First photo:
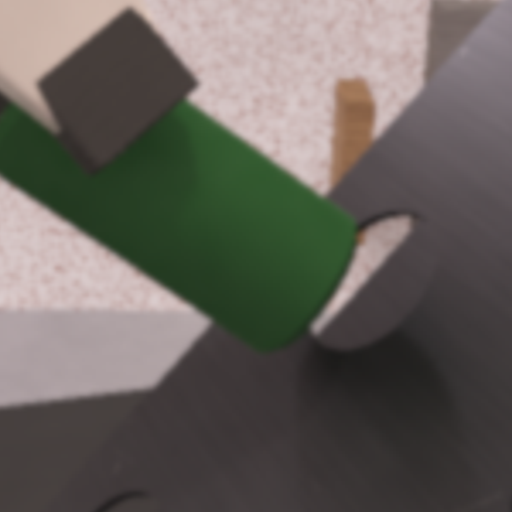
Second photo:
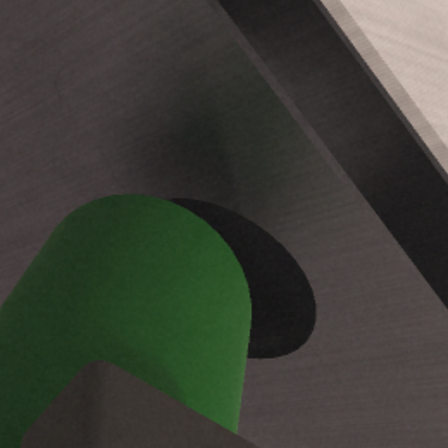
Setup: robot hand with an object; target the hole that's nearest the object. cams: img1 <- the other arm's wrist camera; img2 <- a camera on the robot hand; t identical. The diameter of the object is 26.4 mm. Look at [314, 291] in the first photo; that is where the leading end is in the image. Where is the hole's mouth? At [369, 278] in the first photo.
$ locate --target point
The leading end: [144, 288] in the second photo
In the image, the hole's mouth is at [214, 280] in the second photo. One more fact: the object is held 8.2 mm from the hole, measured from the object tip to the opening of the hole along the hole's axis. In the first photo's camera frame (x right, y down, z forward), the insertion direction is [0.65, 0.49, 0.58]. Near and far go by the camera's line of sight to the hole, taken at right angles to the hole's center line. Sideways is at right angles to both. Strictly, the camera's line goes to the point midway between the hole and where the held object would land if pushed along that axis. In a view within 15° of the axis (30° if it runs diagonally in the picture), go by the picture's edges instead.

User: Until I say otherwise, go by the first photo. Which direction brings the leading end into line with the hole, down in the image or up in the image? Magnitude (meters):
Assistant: 0.007 m up
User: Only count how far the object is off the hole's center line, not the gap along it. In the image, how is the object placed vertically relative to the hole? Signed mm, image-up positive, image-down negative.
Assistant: -7 mm
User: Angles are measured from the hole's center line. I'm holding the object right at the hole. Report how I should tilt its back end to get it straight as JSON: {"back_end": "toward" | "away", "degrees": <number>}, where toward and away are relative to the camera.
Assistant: {"back_end": "toward", "degrees": 21}
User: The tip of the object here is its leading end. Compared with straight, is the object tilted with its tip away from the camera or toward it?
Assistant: It's tilted with its tip toward the camera.
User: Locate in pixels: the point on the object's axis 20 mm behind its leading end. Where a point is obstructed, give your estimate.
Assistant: [213, 220]
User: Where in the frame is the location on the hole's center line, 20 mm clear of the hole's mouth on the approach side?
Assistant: [294, 211]
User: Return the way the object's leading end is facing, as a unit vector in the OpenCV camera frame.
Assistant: [0.81, 0.54, 0.24]
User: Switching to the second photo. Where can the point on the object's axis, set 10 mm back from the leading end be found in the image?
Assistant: [124, 341]
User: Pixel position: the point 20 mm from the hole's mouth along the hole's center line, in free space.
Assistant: [149, 422]
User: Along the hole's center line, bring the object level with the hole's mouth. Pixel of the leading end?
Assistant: [171, 240]
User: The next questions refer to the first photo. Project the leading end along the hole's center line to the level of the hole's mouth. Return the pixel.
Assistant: [344, 317]
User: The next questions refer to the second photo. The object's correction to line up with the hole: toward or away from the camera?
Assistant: Away
